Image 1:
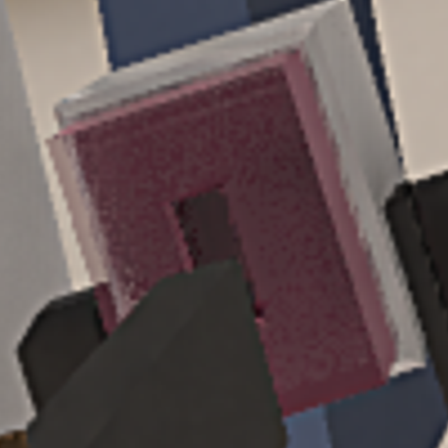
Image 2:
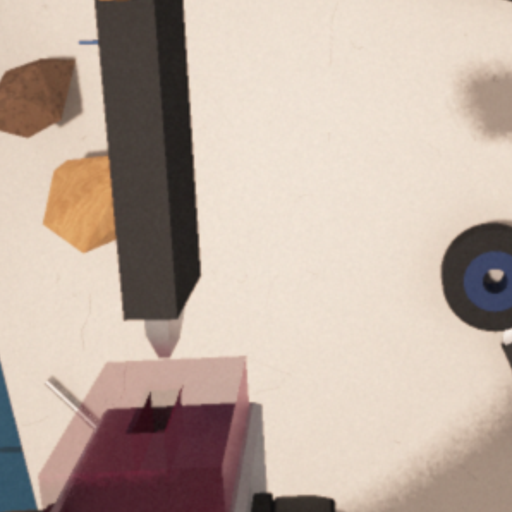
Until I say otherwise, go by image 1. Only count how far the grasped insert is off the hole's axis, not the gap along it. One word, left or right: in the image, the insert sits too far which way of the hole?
right
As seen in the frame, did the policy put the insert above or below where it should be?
Below
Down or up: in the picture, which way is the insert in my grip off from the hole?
down
